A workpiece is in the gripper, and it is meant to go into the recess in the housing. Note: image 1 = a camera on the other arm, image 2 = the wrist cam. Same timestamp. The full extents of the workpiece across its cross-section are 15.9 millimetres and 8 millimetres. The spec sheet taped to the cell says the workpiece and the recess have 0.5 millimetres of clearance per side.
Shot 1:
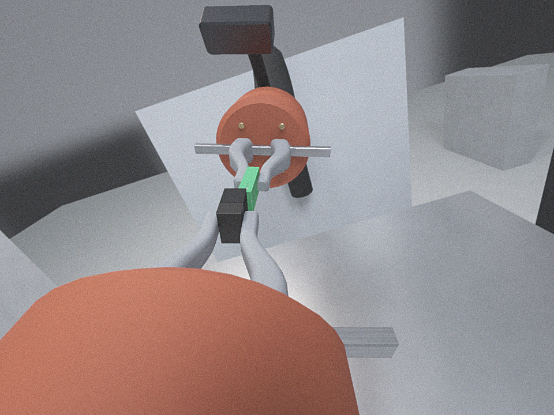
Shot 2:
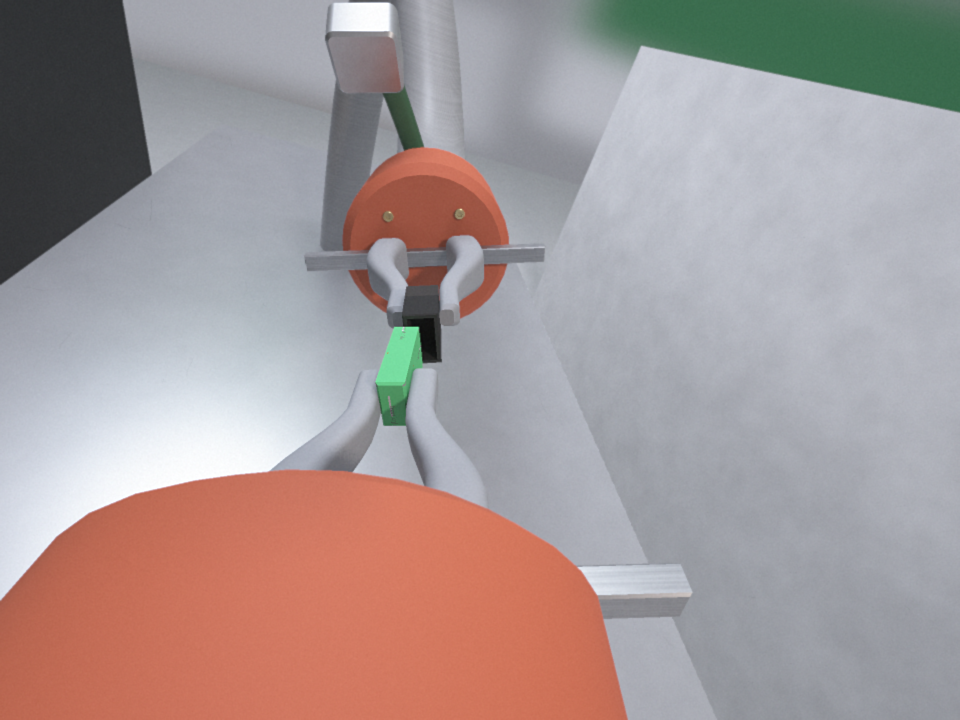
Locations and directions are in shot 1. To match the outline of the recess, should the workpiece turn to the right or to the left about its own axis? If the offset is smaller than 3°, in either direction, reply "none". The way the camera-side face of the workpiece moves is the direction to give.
none

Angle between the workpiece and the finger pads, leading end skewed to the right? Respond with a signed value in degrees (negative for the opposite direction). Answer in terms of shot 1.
-1

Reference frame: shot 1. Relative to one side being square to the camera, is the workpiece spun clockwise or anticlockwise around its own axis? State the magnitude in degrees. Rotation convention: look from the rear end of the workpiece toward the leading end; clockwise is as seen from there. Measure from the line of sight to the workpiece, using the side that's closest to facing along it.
Clockwise, 19°
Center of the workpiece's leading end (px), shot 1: (245, 202)
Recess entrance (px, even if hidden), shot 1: (237, 202)
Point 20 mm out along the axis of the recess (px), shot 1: (241, 185)
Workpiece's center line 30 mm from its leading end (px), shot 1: (253, 178)
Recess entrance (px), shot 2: (422, 340)
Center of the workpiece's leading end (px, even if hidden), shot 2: (409, 346)
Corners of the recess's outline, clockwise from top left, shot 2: (406, 319), (433, 317), (437, 359), (411, 361)
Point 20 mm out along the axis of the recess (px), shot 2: (420, 373)
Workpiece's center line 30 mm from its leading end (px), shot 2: (394, 402)
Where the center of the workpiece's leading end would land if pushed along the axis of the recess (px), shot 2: (409, 343)
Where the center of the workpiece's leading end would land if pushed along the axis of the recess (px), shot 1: (245, 204)
